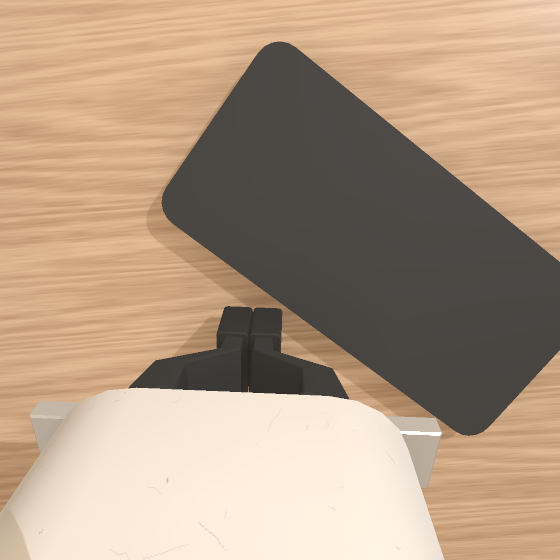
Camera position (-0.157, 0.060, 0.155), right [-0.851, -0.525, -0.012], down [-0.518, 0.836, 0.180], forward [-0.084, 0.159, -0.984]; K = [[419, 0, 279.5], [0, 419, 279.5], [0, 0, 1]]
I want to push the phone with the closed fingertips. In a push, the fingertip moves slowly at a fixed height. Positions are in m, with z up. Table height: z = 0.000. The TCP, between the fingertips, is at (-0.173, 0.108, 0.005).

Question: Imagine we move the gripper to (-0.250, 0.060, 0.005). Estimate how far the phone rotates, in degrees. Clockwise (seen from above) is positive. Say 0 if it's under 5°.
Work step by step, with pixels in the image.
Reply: The push goes from (252, 336) to (495, 335).
In the image, it goes mostly right.
The center of mass is at (379, 253).
The push's line passes below the center of mass.
Pushing right, below the center of mass, turns it counterclockwise.
Answer: -26
